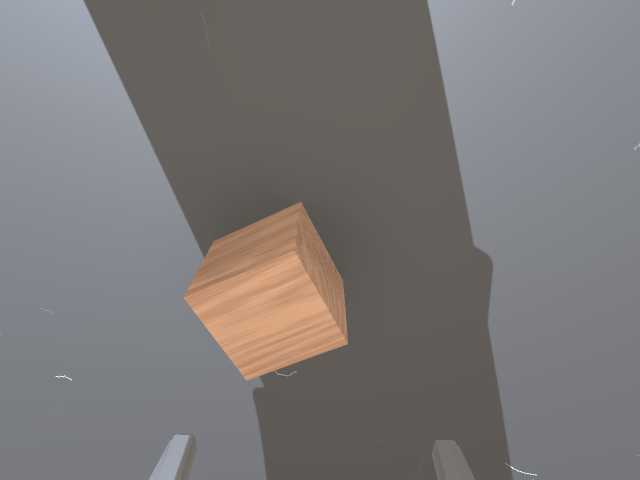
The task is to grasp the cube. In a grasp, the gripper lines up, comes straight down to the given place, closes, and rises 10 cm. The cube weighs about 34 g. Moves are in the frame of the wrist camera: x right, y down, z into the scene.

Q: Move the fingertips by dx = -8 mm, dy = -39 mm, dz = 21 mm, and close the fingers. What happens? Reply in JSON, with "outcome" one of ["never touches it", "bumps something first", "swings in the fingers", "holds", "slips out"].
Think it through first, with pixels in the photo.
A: Open fingertips: (191, 304) and (394, 309)
Their height above the table: 23 mm
Way in: clear.
The fingers overlap it by 16 mm from their tips.
Width at the pads: 45 mm
Once gripped, the pads press on it about 15° from head-on.
Weight: about 34 g
Center of mass: (274, 287), 7 mm horizontally from the middle of where it's gripped
The pads can hold that.
Answer: {"outcome": "holds"}
